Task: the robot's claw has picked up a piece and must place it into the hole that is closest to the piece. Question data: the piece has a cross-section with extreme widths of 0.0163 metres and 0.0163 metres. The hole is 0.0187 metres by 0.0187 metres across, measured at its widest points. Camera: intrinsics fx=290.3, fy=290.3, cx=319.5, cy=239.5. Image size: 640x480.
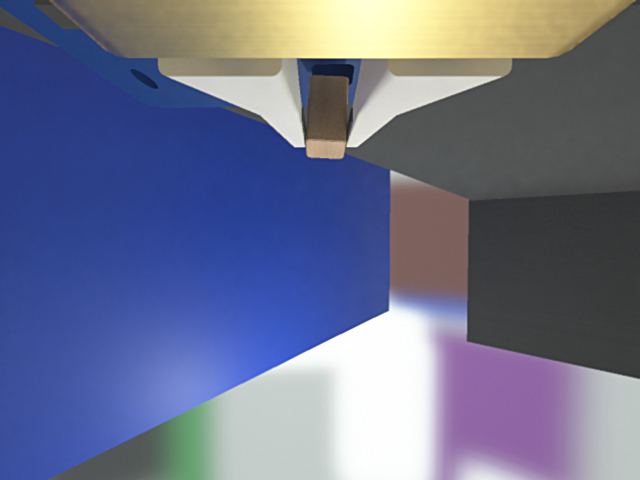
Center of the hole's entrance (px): (332, 75)
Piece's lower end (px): (328, 88)
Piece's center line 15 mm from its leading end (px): (326, 120)
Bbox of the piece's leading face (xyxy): [310, 74, 348, 100]
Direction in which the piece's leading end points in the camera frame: [0.06, -0.99, 0.15]
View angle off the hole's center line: 62°
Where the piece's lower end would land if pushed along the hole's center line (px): (328, 69)

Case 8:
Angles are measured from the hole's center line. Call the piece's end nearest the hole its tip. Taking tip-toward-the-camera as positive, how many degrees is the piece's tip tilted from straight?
-10 degrees

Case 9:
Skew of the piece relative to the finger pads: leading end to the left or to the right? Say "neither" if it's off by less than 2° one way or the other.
Right

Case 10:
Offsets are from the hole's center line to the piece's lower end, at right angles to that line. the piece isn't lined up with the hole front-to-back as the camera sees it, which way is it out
forward, toward the camera

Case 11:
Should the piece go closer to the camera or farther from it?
Farther

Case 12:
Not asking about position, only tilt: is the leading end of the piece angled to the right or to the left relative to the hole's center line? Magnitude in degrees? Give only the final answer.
3° right

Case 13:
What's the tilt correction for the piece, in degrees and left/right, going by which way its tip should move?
3° left

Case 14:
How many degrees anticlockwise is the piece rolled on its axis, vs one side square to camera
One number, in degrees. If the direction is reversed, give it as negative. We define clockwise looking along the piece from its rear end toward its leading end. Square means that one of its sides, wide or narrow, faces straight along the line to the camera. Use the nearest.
0
